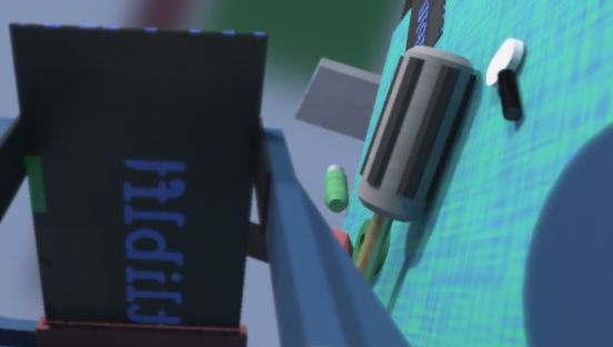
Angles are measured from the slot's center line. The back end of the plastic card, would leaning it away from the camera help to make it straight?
Yes
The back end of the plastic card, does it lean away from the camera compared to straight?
No
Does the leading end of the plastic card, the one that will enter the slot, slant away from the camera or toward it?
away
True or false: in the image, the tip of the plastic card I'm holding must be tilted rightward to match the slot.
False
